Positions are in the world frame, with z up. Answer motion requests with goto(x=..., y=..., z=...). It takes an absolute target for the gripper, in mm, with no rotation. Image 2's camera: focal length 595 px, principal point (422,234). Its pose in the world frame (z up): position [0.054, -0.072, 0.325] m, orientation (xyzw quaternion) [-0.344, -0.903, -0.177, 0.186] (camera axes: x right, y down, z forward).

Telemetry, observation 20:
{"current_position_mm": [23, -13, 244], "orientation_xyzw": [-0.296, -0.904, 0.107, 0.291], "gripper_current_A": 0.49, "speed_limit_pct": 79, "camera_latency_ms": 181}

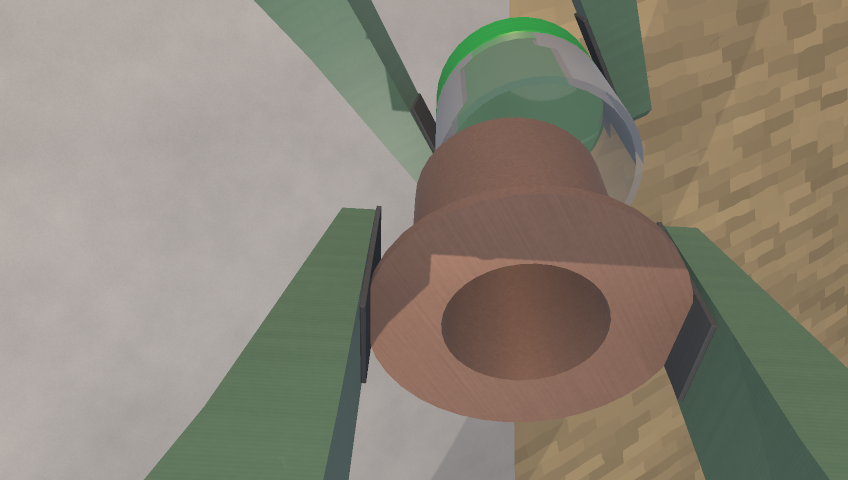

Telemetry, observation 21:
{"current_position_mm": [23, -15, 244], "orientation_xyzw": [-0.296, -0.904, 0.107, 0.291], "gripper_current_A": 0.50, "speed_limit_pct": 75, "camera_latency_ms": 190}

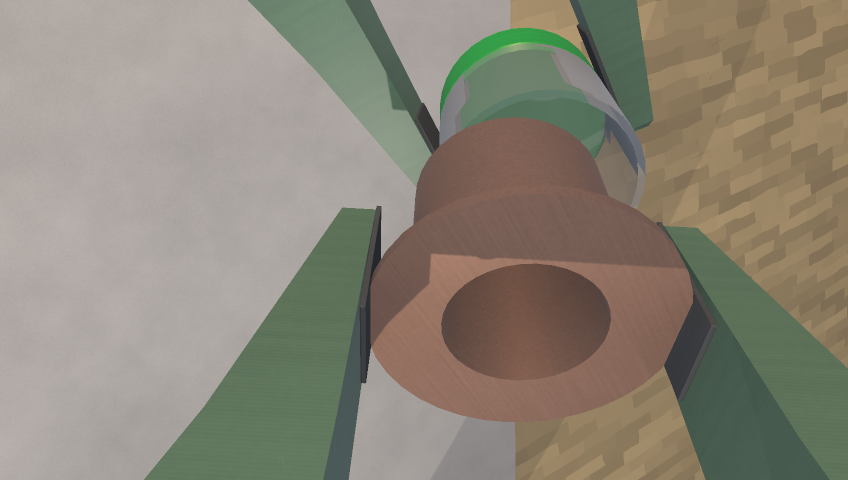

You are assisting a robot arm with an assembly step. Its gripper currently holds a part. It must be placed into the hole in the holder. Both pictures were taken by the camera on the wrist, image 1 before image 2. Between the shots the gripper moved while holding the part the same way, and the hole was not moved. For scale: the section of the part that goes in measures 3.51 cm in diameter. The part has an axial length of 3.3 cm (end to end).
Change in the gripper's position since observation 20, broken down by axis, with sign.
[0, -2, 0]

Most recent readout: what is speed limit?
75%
